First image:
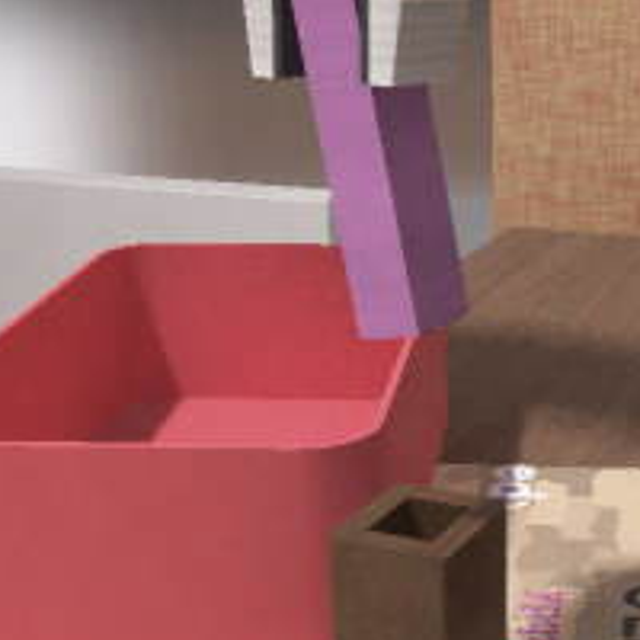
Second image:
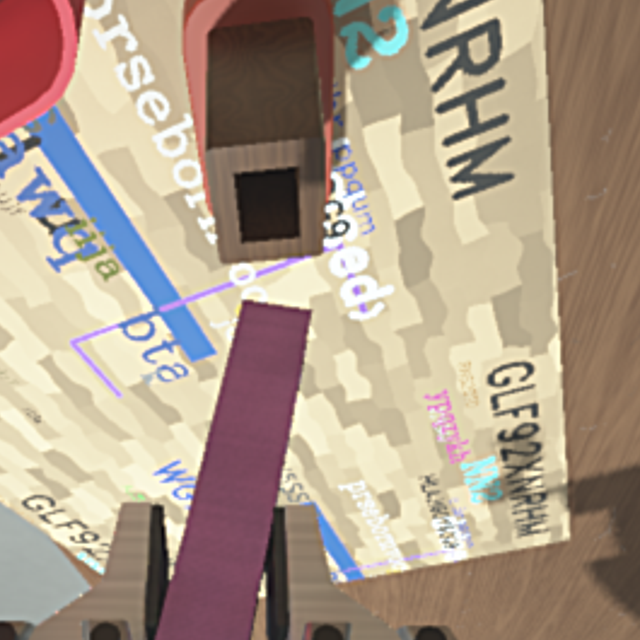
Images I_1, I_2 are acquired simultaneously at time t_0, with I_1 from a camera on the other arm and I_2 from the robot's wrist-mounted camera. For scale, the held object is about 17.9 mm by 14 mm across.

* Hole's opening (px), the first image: [419, 518]
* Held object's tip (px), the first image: [416, 327]
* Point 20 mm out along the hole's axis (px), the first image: [417, 426]
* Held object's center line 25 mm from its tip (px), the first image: [391, 201]
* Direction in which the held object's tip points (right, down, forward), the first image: [0.17, 0.96, 0.21]
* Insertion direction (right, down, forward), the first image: [0.00, 0.95, 0.30]
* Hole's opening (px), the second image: [268, 206]
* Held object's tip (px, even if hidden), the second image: [274, 335]
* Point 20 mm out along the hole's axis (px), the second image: [271, 266]
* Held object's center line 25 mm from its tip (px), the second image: [253, 430]
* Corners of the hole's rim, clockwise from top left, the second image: [233, 172], [299, 165], [300, 237], [241, 243]
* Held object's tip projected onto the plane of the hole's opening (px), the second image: [268, 205]
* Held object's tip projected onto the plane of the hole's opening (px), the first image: [420, 518]

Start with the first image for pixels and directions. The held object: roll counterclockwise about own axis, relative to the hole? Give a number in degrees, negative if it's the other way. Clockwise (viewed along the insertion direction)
-7

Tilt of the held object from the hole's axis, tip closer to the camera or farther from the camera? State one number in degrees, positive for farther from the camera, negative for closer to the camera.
-6

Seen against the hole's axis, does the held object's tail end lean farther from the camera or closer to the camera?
Farther
